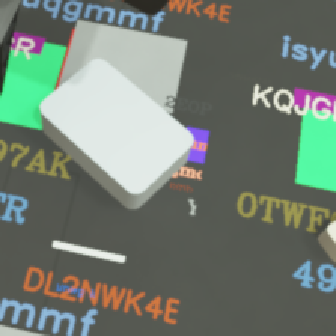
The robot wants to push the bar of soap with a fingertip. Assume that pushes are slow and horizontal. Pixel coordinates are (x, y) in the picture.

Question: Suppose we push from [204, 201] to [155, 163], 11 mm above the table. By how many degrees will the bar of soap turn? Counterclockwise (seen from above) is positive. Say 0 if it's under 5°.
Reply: 0

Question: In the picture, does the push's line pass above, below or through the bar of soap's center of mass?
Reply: Through it

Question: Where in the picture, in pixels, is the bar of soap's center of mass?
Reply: [115, 132]

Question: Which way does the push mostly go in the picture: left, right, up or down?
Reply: left
